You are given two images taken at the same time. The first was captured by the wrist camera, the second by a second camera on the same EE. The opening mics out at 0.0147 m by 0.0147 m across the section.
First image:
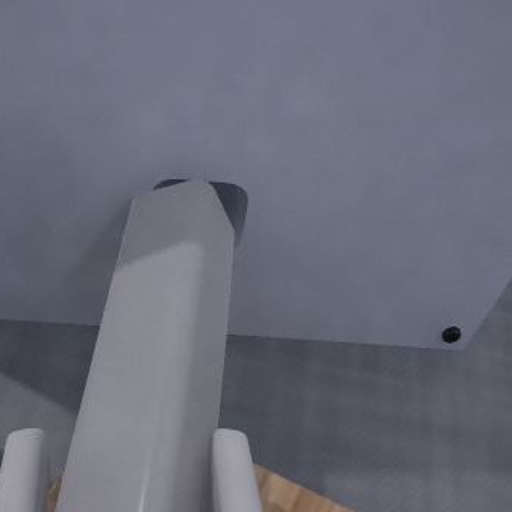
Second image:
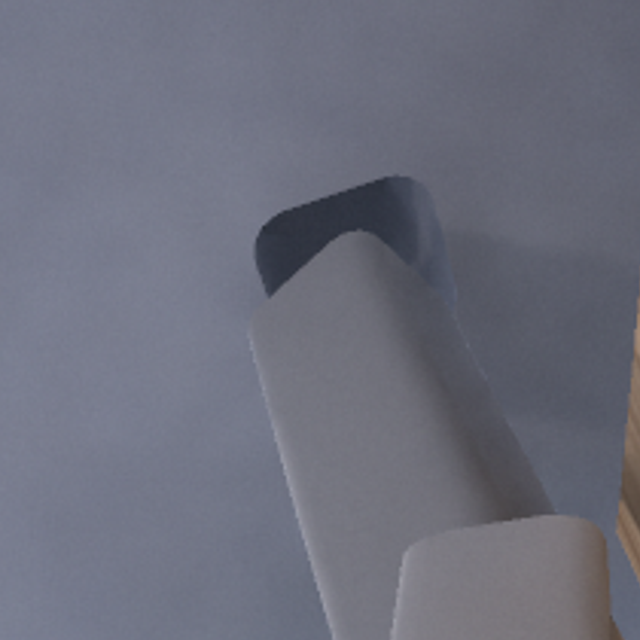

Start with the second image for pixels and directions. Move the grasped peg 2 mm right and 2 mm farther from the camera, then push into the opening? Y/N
No. That move goes the wrong way. Swing the grasped peg's tail end 5° closer to the camera, pivoting on its leading end. Turn it 27° clockwise, as seen from its tail end. Move the grasped peg 2 mm right and 2 mm closer to the camera. Then guide it straight in.

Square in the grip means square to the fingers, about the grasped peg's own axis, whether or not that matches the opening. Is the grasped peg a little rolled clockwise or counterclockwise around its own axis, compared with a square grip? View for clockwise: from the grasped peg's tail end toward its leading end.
Counterclockwise
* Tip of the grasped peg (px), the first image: [183, 219]
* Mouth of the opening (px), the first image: [197, 218]
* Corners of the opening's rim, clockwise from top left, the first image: [151, 177], [251, 184], [238, 255], [148, 248]
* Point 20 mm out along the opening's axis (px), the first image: [197, 319]
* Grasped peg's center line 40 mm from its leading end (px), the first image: [141, 468]
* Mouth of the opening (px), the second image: [358, 275]
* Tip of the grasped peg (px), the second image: [349, 321]
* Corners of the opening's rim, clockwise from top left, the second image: [242, 225], [425, 164], [464, 321], [297, 379]
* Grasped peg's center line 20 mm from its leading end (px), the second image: [415, 485]
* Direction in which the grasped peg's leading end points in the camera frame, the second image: [-0.34, -0.62, 0.71]
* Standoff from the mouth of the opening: 3 mm
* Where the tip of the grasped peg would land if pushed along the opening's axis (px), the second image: [343, 306]
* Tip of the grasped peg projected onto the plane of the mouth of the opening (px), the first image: [183, 208]

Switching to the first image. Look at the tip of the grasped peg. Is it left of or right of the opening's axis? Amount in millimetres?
Left, 2 mm

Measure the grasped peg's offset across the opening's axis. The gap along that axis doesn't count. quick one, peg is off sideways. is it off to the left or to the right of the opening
to the left

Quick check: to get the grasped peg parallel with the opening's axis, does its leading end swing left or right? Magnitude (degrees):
Left, 5°

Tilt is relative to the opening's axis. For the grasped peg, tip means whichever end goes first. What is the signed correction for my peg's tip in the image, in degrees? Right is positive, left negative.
-5°

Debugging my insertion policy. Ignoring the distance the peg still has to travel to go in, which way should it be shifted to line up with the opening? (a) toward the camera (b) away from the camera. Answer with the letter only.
b
